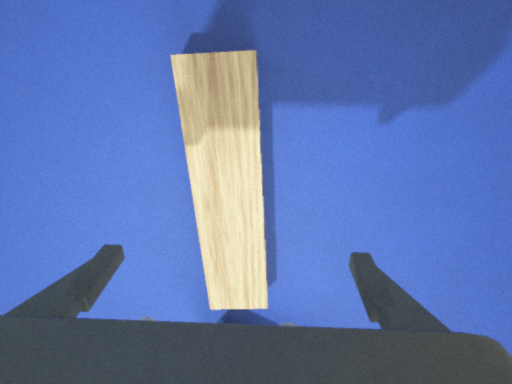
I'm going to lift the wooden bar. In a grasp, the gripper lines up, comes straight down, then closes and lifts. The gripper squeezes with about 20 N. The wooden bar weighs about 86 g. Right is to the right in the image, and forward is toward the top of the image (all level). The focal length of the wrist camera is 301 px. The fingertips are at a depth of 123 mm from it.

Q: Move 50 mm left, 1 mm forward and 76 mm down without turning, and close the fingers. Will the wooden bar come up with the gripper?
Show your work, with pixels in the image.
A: Open fingertips: (97, 178) and (240, 182)
Their height above the table: 6 mm
Way in: a finger hits the wooden bar at (240, 186).
Answer: No.

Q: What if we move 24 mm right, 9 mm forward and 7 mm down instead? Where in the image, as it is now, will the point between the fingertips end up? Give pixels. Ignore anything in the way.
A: (294, 229)

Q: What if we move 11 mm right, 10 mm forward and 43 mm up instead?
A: (262, 326)

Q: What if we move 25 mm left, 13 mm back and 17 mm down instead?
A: (186, 254)

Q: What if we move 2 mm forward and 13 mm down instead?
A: (238, 233)
